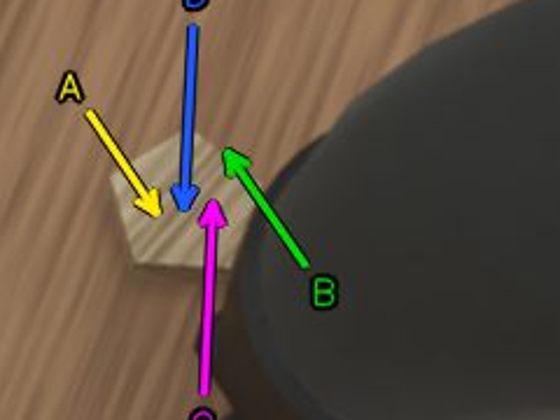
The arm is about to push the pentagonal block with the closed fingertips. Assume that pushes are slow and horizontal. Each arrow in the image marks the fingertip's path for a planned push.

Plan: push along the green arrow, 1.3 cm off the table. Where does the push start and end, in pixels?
From (305, 264) to (228, 153)

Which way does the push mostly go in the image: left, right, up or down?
up

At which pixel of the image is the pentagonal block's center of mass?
(183, 212)

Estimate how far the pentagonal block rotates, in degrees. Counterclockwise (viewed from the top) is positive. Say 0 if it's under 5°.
40
